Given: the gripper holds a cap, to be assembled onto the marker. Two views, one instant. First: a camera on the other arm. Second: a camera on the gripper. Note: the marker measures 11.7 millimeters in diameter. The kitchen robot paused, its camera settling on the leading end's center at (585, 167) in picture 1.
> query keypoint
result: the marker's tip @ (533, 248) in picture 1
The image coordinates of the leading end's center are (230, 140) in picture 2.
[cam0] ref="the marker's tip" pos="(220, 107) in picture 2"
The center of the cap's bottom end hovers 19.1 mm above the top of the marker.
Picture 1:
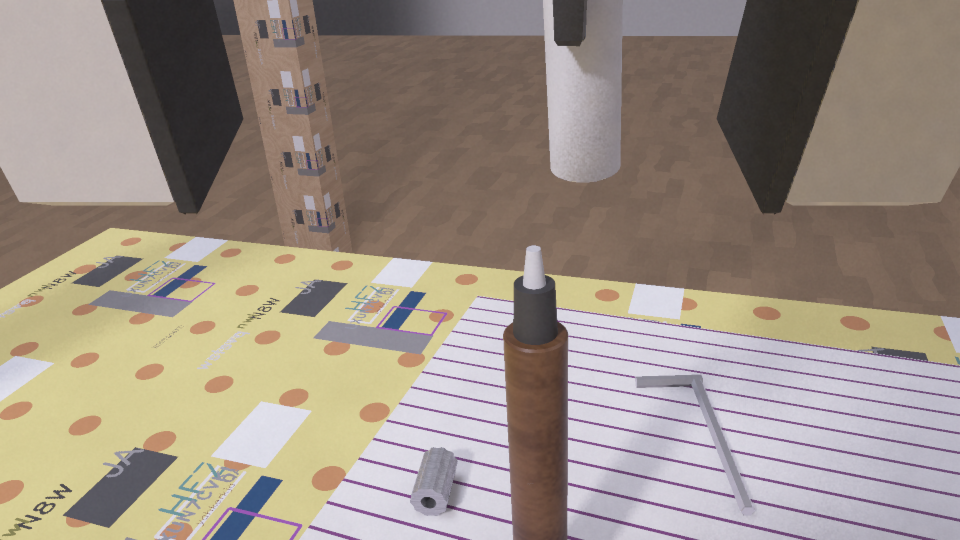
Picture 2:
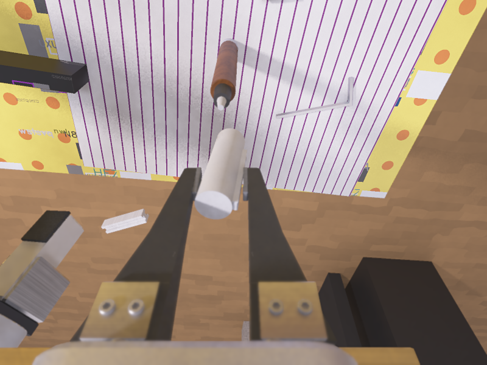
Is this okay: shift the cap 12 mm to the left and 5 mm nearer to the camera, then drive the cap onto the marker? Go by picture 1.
No. Tilt the cap's back end 6° further from the camera, pivoting on its leading end. Then make that move, and guide it straight on.

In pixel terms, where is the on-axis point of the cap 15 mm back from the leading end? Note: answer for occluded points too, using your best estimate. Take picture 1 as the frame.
(584, 107)

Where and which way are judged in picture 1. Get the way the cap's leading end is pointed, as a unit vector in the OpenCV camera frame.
[0.10, 0.83, 0.55]

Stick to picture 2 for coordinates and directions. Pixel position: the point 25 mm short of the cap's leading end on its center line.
(224, 165)

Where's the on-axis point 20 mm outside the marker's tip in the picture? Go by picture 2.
(218, 123)

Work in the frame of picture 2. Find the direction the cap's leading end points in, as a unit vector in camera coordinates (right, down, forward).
[0.10, -0.61, 0.79]

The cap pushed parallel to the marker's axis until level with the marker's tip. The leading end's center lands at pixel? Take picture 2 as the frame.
(231, 125)

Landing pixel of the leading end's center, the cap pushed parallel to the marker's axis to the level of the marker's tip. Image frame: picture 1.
(584, 239)

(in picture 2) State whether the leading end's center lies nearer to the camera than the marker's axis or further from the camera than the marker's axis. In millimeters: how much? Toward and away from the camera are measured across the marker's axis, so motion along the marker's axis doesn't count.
further, 11 mm
